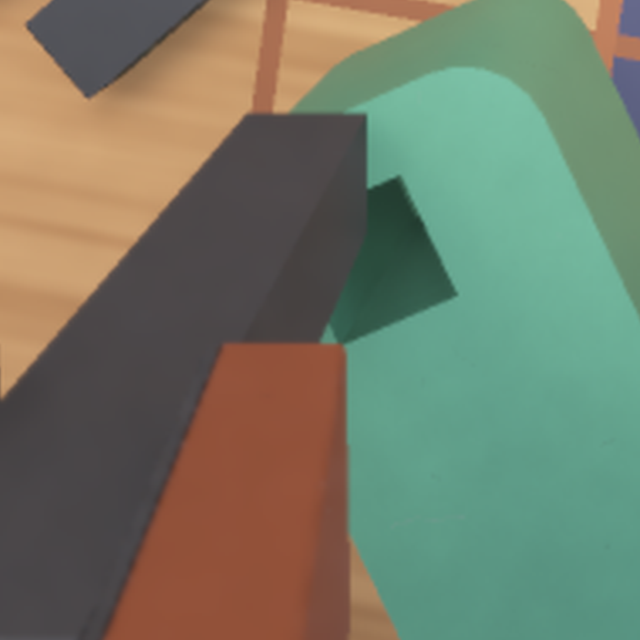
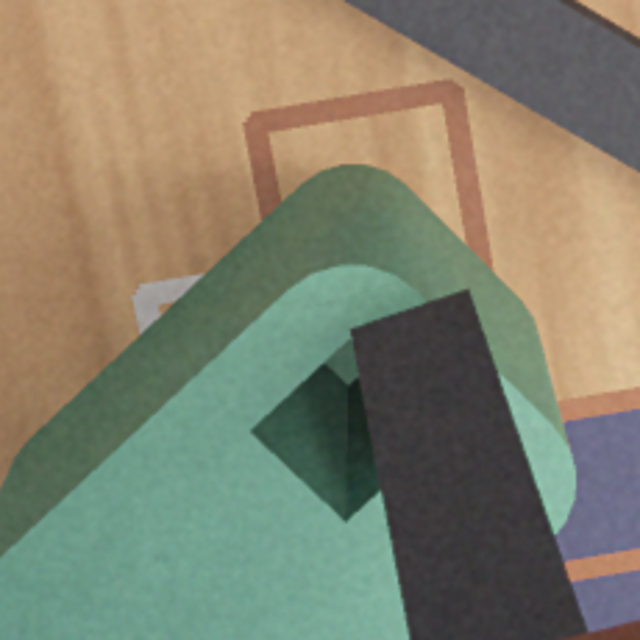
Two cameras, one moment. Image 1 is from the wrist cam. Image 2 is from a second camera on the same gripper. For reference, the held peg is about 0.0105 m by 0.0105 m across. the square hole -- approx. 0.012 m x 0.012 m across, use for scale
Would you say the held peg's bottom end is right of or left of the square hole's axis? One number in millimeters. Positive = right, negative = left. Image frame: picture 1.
-4.9
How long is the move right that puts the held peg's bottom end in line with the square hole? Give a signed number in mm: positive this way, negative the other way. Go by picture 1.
4.9
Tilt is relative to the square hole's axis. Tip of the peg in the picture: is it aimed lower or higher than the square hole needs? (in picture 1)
lower
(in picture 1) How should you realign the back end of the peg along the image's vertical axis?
Tilt it down
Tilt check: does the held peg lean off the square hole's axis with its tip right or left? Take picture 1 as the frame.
left
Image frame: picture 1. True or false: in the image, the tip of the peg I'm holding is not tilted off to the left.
False
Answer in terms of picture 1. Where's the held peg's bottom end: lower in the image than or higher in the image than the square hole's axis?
higher
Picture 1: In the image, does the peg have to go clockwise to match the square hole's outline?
No.
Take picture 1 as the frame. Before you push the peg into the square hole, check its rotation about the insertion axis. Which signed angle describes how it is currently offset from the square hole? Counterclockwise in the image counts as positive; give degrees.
-25.6°
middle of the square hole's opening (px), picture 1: (369, 261)
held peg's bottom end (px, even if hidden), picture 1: (307, 171)
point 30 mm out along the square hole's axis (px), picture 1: (277, 408)
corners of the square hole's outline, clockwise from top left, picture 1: (282, 226), (400, 174), (458, 295), (339, 346)
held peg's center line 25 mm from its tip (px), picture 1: (254, 258)
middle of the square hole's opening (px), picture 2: (347, 431)
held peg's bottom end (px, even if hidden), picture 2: (427, 360)
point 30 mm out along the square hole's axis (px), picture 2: (344, 583)
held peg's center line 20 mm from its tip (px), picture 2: (456, 467)
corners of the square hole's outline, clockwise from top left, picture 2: (249, 431), (348, 339), (444, 432), (345, 522)
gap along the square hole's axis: 2.7 mm
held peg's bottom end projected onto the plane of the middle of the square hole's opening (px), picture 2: (426, 349)
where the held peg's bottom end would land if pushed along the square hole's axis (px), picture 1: (315, 162)
